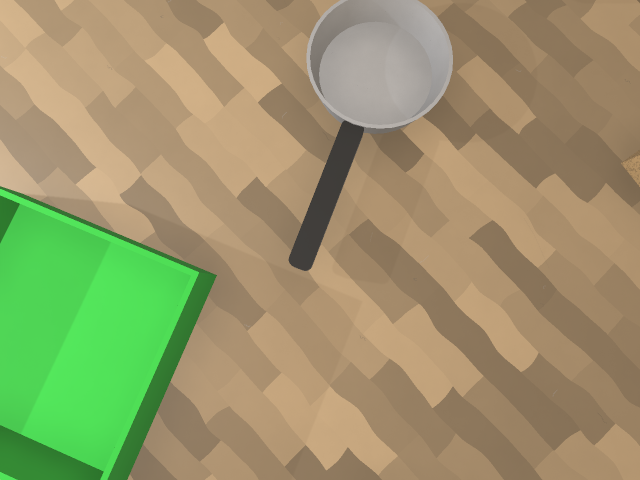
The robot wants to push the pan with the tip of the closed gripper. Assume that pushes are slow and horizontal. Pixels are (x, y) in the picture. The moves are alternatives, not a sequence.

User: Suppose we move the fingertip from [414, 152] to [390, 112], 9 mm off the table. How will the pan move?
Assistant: It slides along with almost no turn.

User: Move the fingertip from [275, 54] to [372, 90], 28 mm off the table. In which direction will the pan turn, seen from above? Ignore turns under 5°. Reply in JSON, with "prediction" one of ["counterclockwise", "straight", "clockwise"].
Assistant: {"prediction": "counterclockwise"}

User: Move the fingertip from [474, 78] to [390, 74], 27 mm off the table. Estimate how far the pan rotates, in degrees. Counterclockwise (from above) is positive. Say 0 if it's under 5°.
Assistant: 0

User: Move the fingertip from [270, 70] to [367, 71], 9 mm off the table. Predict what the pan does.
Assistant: It slides, and turns clockwise by about 20° (seen from above).

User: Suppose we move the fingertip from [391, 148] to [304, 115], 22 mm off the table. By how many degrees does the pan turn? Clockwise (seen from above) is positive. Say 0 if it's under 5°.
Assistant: 41

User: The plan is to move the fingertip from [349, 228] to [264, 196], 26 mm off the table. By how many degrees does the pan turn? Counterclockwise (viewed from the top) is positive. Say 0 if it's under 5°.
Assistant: -27
